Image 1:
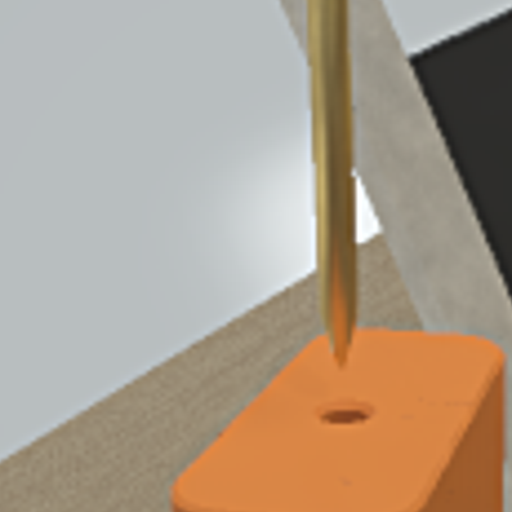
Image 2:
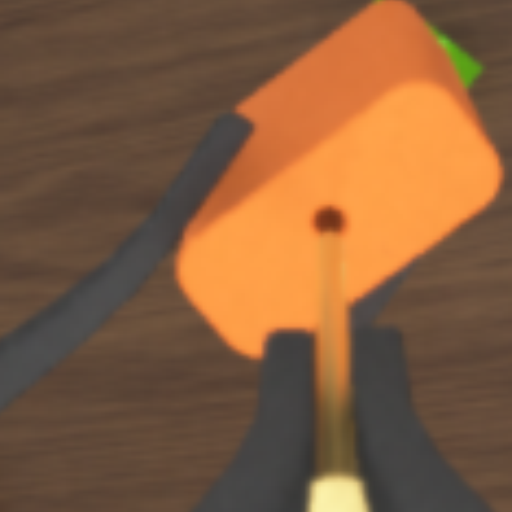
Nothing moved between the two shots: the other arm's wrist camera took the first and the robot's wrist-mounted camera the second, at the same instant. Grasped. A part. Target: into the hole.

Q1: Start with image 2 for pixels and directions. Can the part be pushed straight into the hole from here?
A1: Yes. It's lined up and straight, so push it straight in.
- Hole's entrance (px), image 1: (344, 411)
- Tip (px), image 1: (341, 368)
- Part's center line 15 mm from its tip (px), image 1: (334, 192)
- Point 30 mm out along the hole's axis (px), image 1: (330, 55)
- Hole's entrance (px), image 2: (329, 223)
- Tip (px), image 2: (329, 231)
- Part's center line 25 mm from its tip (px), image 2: (331, 309)
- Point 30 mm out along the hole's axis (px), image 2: (331, 314)
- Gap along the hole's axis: 3.8 mm
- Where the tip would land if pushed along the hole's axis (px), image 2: (328, 221)
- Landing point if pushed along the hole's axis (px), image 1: (343, 411)
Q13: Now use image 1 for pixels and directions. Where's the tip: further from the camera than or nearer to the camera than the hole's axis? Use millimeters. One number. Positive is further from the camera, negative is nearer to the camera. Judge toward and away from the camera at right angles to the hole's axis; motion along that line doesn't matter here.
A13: 0.1
